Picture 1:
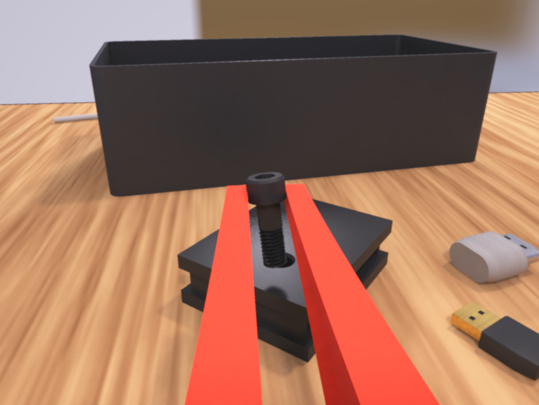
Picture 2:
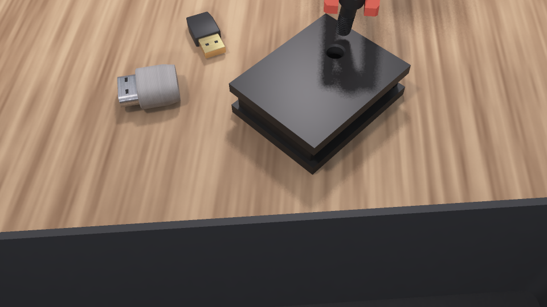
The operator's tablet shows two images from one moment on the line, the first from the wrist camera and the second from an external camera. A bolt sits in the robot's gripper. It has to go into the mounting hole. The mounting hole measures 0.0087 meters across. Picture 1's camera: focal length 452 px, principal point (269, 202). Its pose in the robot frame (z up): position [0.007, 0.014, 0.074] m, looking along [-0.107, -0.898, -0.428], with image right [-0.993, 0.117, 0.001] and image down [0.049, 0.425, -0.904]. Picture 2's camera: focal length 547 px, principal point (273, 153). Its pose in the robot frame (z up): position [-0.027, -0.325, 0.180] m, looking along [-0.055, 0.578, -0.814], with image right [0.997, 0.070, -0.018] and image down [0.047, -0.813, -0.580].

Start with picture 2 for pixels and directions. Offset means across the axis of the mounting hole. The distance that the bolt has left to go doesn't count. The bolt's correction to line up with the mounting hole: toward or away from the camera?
Toward

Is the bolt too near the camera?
No

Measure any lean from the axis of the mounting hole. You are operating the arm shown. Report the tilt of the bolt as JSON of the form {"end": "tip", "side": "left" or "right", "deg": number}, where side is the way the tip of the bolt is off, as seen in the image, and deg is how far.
{"end": "tip", "side": "left", "deg": 6}

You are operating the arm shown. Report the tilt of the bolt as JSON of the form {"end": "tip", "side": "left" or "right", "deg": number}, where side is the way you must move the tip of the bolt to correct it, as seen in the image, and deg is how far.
{"end": "tip", "side": "right", "deg": 6}

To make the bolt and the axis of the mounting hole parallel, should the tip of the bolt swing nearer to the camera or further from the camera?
Nearer

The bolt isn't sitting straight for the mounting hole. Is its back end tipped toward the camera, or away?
Toward

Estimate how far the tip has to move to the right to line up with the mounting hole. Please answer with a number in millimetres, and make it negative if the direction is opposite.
-2.6

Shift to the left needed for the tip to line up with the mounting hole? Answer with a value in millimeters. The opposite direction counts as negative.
+2.6
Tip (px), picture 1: (275, 263)
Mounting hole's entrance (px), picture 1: (280, 259)
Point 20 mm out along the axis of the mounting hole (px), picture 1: (281, 209)
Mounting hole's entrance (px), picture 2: (335, 51)
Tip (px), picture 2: (342, 30)
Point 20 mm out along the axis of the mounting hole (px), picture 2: (338, 20)
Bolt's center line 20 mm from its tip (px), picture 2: (350, 3)
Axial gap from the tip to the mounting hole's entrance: 5.1 mm
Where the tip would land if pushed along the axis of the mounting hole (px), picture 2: (341, 37)
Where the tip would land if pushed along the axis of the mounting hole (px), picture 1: (274, 276)
